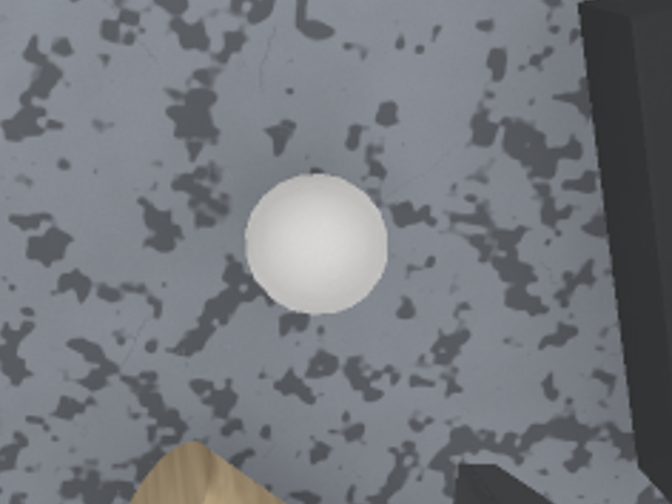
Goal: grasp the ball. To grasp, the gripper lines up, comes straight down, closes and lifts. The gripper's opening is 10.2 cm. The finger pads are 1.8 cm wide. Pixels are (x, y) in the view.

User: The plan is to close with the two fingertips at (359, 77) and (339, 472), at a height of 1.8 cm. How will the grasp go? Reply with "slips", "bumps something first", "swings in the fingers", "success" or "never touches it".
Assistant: success
